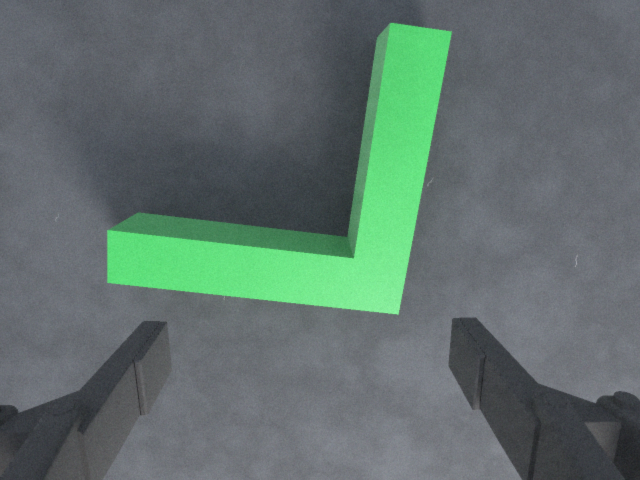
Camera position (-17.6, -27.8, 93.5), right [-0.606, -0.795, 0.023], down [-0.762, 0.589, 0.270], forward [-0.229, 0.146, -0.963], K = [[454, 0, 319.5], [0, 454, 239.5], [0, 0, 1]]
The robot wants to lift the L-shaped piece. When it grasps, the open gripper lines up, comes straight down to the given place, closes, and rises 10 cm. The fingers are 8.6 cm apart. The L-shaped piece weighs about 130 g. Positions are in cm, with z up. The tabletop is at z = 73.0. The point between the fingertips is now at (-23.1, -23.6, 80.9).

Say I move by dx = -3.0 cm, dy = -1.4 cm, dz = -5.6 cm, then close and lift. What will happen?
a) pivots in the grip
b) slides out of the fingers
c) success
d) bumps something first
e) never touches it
b

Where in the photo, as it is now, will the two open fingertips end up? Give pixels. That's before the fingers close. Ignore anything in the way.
(279, 312) and (475, 310)

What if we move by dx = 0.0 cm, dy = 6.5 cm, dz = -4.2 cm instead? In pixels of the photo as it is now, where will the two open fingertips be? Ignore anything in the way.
(82, 382) and (289, 379)
